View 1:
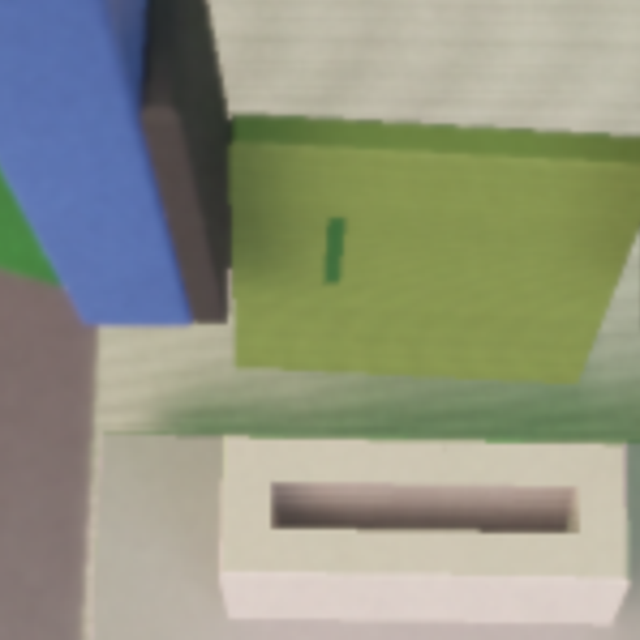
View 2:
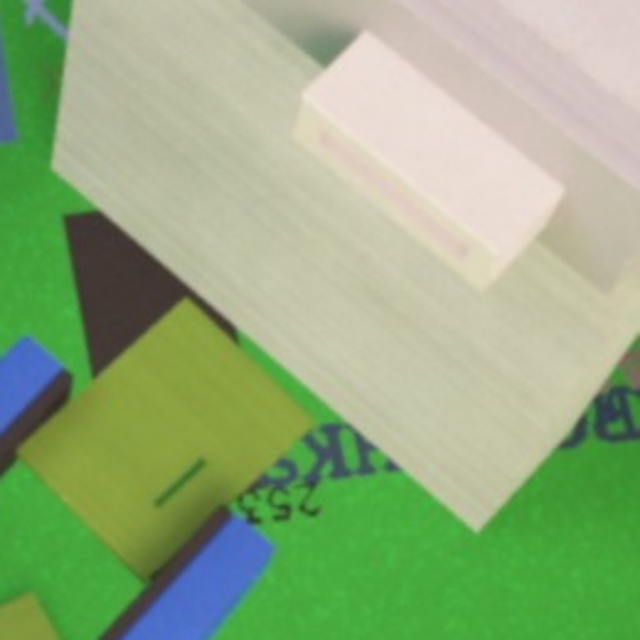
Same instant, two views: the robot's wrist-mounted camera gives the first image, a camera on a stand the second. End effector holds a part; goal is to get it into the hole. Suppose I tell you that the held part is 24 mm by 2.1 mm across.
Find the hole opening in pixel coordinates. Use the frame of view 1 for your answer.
x=425, y=507
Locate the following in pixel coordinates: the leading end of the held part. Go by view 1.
x=407, y=363
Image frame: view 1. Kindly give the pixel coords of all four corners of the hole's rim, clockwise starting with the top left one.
x=271, y=481, x=578, y=486, x=579, y=534, x=270, y=528
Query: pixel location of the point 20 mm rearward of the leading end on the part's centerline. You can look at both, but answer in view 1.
x=430, y=236
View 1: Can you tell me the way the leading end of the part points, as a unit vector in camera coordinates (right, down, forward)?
[-0.07, 0.25, 0.97]
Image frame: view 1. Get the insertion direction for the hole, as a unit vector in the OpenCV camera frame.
[-0.02, 0.24, 0.97]
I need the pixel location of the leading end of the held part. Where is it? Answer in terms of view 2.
x=250, y=360
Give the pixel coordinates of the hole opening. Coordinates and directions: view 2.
x=391, y=193
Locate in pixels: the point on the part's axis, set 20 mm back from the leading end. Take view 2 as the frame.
x=144, y=457
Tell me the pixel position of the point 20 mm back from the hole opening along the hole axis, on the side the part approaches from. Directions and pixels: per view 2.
x=296, y=290
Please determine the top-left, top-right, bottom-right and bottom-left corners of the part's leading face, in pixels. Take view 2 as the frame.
x=187, y=296, x=317, y=420, x=314, y=425, x=185, y=301
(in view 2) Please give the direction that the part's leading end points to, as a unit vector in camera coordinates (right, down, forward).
[0.74, -0.62, 0.26]
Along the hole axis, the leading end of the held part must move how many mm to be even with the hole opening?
32 mm
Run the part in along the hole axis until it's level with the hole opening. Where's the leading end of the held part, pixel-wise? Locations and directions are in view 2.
x=403, y=204
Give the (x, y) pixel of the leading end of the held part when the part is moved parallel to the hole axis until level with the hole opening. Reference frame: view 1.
x=400, y=505
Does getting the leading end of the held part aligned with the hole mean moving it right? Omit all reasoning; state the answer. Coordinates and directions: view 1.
yes
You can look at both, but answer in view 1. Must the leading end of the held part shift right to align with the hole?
yes
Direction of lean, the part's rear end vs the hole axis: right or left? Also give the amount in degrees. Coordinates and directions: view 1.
3.0° right
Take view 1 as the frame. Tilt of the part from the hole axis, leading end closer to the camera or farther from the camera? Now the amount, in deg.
0.8° closer
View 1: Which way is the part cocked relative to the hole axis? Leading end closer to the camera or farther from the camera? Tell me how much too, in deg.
0.8° closer
